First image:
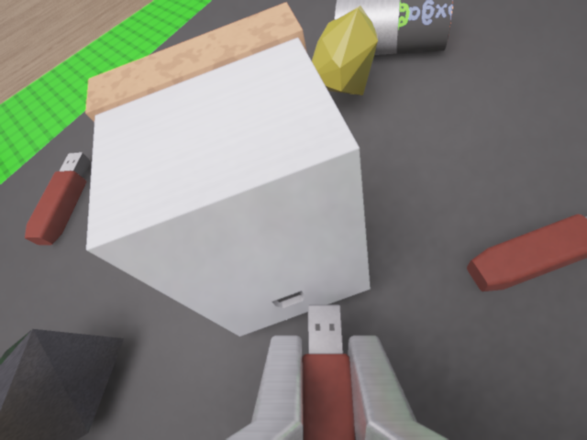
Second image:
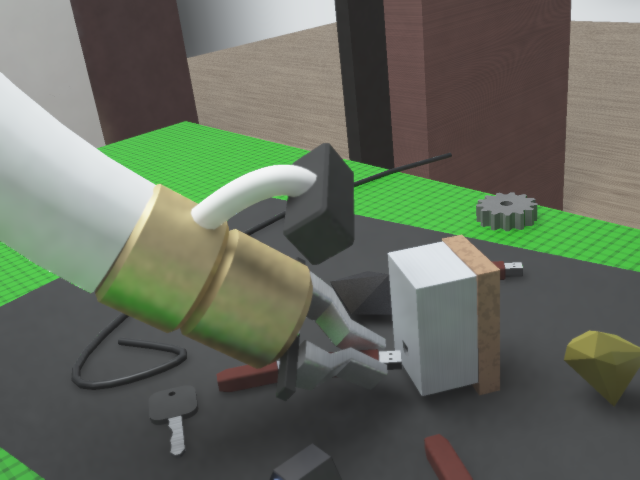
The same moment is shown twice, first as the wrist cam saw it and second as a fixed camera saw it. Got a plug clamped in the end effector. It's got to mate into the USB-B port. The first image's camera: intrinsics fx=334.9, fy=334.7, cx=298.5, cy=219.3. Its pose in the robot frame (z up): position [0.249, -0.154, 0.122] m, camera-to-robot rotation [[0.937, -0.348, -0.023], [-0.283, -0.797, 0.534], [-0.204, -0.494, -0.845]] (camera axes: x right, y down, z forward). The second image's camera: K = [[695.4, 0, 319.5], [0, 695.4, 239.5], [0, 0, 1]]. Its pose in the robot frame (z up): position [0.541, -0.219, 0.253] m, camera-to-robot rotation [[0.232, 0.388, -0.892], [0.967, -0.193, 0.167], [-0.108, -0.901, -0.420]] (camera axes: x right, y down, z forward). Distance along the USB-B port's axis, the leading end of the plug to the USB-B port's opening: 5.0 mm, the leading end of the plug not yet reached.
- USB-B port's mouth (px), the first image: [289, 300]
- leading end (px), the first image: [323, 308]
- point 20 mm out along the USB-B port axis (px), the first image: [311, 376]
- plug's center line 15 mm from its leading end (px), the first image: [325, 369]
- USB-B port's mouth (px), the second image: [405, 349]
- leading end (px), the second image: [401, 360]
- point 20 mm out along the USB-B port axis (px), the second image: [370, 357]
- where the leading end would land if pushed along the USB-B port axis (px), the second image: [410, 358]
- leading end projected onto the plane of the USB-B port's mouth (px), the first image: [317, 291]
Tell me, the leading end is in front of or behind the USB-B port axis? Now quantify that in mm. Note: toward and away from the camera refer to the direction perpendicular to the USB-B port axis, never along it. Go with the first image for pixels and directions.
0.0 mm
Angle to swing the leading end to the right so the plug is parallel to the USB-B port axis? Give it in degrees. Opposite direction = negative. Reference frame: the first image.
-16.7
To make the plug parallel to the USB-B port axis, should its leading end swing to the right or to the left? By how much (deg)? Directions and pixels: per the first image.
16.7° left
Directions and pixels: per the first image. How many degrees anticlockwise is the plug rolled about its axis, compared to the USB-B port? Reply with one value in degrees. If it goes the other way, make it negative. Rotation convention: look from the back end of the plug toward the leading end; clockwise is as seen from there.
-11.7
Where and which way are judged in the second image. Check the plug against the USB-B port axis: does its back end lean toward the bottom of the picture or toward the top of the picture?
up
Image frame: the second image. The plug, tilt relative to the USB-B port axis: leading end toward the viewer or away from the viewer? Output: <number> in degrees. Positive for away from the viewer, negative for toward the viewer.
-14.0
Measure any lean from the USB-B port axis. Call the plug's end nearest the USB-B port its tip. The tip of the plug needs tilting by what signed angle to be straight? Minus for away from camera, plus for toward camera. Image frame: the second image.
-14.0°
